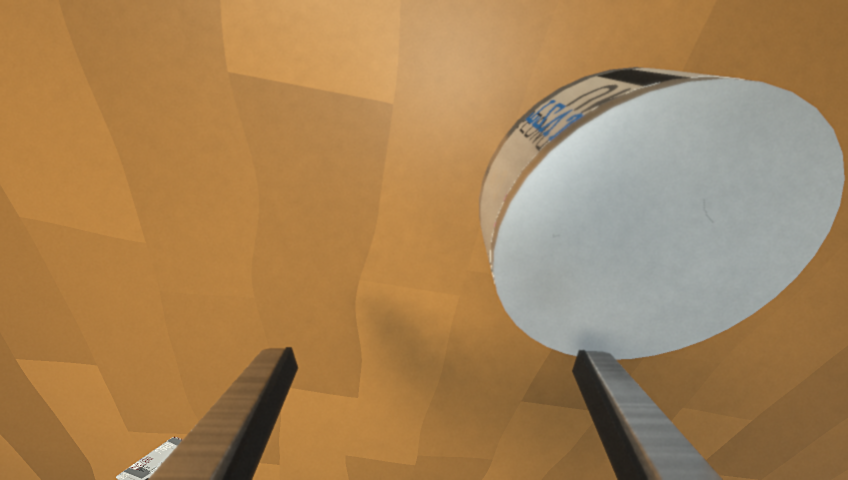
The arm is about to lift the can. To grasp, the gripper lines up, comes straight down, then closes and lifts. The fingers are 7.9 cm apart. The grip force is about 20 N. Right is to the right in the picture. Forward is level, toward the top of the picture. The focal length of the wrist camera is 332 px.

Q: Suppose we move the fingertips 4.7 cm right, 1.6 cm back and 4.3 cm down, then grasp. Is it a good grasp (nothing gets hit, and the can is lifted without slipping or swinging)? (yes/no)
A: no

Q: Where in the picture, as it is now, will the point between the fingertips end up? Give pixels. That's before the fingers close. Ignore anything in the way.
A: (546, 302)

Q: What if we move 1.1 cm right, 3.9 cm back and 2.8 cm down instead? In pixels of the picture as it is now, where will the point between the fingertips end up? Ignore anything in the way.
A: (459, 365)

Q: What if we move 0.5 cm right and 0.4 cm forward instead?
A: (451, 351)
